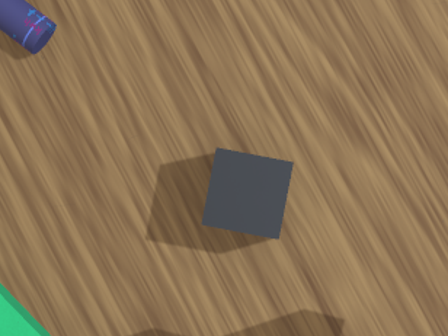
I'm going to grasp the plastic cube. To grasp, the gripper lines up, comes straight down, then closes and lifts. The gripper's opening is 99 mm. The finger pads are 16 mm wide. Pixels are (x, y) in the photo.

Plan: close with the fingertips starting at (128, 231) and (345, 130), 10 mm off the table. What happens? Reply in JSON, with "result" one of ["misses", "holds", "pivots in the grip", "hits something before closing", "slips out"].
{"result": "holds"}
